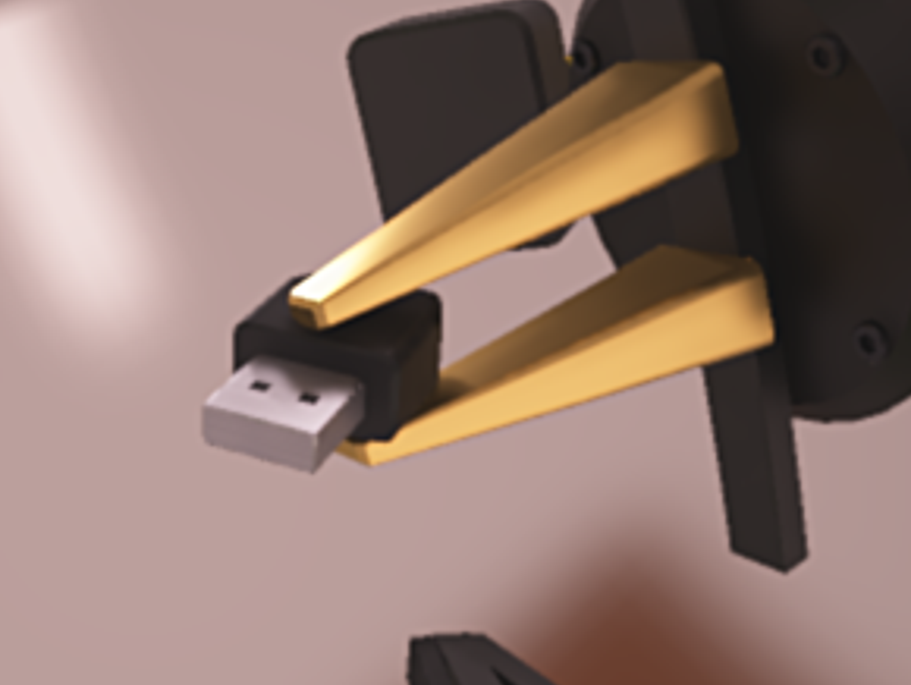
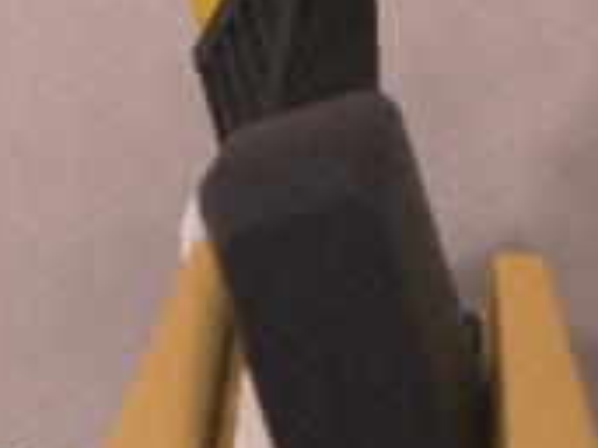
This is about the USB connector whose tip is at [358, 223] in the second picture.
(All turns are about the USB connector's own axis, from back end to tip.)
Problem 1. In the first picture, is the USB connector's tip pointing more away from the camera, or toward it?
Toward

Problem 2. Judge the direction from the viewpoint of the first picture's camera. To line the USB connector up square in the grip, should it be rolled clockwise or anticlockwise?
Anticlockwise

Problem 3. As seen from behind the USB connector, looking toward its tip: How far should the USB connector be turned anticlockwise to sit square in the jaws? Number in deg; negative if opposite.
-20
